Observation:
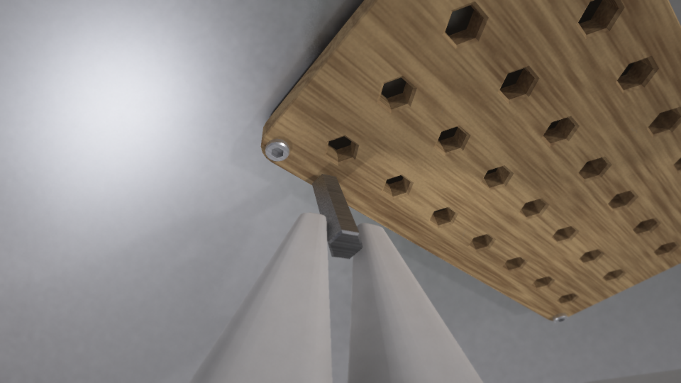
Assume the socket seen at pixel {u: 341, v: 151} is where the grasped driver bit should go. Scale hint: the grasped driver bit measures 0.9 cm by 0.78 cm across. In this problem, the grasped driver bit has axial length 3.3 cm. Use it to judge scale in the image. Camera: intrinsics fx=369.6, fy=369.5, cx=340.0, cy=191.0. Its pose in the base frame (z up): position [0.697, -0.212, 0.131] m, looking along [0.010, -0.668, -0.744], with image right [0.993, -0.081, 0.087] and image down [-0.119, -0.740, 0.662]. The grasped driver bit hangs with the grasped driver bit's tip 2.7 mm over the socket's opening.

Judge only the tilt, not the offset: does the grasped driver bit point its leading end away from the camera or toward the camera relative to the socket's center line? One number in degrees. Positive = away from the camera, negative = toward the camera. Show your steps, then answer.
Leading end at (325, 185)
30 mm back along its center line: (343, 239)
If it were straight, that would be at (332, 262)
The difference has a component of 18.0 px toward the camera
At about 2.56 px/mm, that's 18.0 / 2.56 = 7.0 mm
Its tail end leans asin(7.0 / 30) = 13° that way, so its leading end points away from the camera
Answer: +13
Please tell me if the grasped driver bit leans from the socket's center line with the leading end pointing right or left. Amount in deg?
Left, 7°
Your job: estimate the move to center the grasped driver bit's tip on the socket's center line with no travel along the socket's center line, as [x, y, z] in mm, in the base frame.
[6.1, 10.6, 0.0]
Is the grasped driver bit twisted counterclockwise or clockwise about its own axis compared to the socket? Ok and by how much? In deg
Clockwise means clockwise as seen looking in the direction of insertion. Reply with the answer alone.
Counterclockwise, 21°
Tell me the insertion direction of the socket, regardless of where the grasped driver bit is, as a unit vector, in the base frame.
[0.00, 0.00, -1.00]
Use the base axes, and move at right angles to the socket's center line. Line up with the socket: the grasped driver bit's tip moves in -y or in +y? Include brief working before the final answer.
Move right ≈ 6.1 mm, along [1.00, 0.00, 0.00]
Move away from the camera ≈ -10.6 mm, along [0.00, -1.00, 0.00]
y: 6.1 × 0.0 + -10.6 × -1.0 = 10.6 mm
Answer: +y
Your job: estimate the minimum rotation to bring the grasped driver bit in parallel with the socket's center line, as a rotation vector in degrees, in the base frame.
[14, -7, 0]
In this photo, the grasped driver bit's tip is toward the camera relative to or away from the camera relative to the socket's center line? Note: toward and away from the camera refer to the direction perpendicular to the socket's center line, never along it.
Away
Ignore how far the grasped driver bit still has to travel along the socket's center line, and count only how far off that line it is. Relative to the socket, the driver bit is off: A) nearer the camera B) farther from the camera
B
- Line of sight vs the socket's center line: 36°
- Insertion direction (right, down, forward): [-0.09, -0.66, 0.74]
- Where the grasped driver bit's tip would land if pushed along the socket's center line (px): (324, 180)
